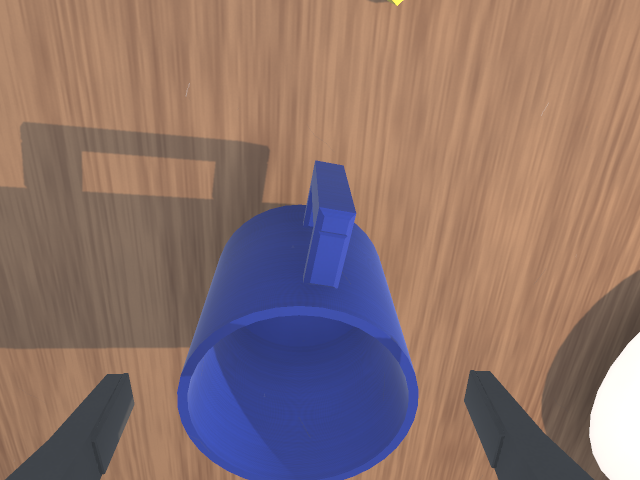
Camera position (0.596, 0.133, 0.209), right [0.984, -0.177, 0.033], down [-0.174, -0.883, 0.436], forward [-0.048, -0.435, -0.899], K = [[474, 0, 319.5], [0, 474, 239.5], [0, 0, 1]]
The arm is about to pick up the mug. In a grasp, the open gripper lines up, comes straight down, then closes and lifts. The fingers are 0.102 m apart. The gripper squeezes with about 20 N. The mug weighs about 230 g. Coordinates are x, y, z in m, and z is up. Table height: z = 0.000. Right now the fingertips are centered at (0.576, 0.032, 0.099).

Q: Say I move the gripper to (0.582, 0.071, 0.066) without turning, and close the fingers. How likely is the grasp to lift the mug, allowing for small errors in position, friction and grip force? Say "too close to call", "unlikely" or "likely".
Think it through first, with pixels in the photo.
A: Open fingertips: (138, 224) and (447, 225)
Their height above the table: 0.066 m
Way in: clear.
The fingers overlap it by 0.007 m from their tips.
Width at the pads: 0.012 m
Once gripped, the pads press on it head-on.
Weight: about 230 g
Center of mass: (302, 311), 0.056 m horizontally from the middle of where it's gripped
The pads can hold that.
Answer: likely

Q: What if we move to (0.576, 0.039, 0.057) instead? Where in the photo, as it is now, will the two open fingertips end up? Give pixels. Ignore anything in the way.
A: (161, 292) and (431, 292)

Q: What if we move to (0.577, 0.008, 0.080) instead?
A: (175, 398) and (456, 395)

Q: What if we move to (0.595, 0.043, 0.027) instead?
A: (219, 239) and (456, 240)

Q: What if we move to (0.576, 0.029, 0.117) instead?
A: (112, 445) and (487, 439)
